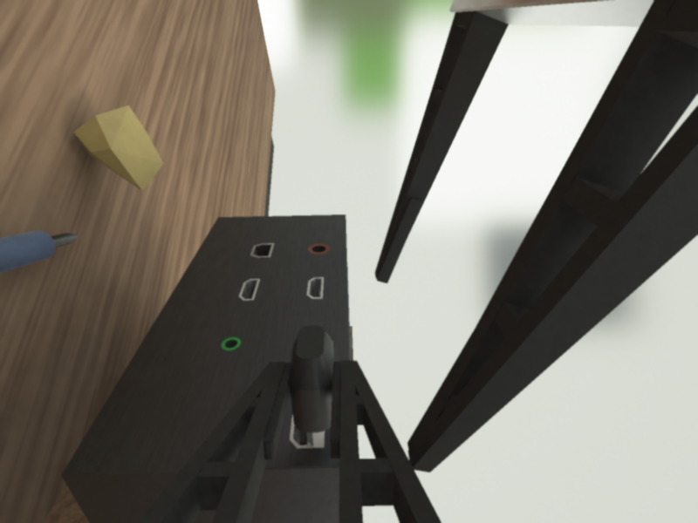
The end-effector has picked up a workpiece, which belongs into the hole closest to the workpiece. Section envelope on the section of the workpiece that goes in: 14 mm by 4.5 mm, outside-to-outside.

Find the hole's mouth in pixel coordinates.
x=303, y=423
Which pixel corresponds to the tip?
x=316, y=425
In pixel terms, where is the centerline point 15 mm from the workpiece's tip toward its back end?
x=314, y=386
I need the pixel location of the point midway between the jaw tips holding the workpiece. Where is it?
x=313, y=368
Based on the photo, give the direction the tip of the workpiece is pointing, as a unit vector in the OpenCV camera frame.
[0.01, 0.87, 0.49]
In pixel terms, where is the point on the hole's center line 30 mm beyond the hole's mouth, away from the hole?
x=294, y=343
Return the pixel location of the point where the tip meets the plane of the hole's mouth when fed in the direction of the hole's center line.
x=317, y=434
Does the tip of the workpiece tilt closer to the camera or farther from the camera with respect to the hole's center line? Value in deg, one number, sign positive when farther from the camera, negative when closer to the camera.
-1
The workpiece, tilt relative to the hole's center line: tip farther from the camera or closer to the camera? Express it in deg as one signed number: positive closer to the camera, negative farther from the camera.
1
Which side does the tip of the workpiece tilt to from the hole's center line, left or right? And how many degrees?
0°
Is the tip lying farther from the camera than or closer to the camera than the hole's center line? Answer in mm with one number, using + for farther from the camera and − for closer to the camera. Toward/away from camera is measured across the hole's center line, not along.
-4.4
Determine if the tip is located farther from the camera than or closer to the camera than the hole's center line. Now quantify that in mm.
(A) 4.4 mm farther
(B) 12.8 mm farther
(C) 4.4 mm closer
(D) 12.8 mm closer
C
